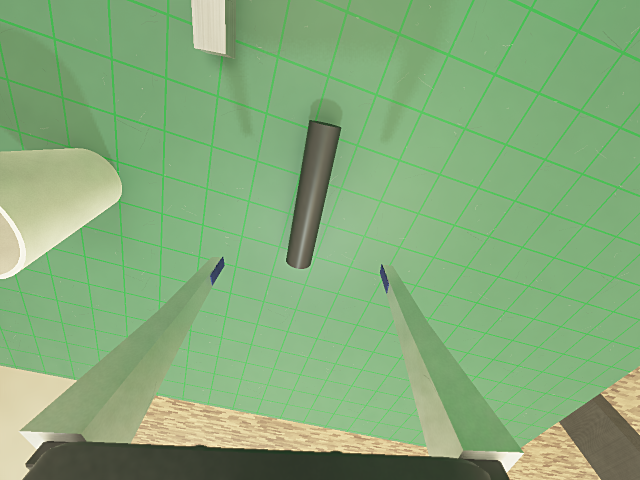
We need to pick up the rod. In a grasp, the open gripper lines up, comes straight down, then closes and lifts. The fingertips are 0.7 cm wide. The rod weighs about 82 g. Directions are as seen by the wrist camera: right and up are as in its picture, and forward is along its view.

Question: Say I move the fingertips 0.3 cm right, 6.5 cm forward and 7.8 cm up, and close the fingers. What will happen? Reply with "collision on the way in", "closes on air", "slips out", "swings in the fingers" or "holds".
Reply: holds

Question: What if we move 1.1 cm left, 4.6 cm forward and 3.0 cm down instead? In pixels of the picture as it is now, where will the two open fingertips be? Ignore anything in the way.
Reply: [230, 291] and [354, 297]

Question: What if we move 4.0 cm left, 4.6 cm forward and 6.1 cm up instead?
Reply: [197, 185] and [320, 191]

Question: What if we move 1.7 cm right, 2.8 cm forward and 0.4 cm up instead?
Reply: [258, 253] and [393, 259]

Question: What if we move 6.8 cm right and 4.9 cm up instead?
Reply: [325, 187] and [480, 195]

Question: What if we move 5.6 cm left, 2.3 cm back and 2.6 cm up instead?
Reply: [114, 220] and [295, 229]

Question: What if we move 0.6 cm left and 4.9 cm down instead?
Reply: [214, 333] and [370, 340]

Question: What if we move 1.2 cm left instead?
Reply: [206, 261] and [362, 268]

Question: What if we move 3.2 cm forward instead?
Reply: [238, 257] and [371, 264]
